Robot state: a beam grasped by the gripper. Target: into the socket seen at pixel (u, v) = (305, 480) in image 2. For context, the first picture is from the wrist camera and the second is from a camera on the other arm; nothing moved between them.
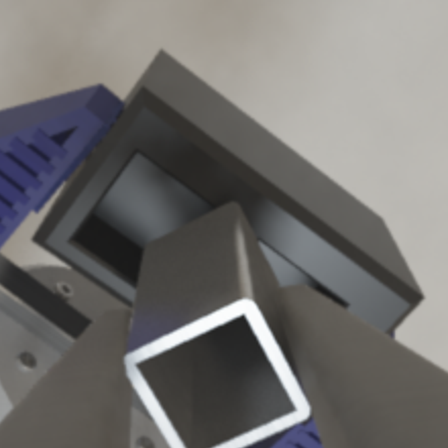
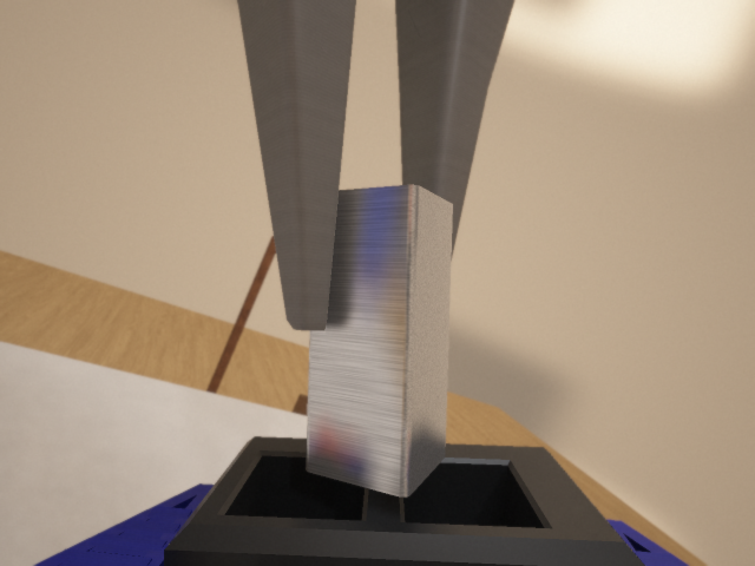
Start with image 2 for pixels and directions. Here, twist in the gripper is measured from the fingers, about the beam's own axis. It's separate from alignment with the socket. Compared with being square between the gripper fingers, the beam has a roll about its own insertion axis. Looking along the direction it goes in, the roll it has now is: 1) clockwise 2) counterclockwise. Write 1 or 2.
2
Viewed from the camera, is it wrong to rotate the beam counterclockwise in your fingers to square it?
Yes
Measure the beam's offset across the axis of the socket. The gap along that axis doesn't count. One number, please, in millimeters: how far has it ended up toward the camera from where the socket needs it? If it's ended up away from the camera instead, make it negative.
-1 mm
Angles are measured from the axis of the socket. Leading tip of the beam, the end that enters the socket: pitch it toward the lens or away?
Away
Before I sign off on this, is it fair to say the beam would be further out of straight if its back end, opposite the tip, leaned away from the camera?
Yes
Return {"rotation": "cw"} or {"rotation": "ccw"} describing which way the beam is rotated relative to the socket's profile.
{"rotation": "cw"}
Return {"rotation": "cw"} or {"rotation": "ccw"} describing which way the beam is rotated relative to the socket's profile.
{"rotation": "cw"}
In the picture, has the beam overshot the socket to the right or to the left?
It has overshot to the right.
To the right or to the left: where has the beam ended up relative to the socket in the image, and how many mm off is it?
To the right, 13 mm
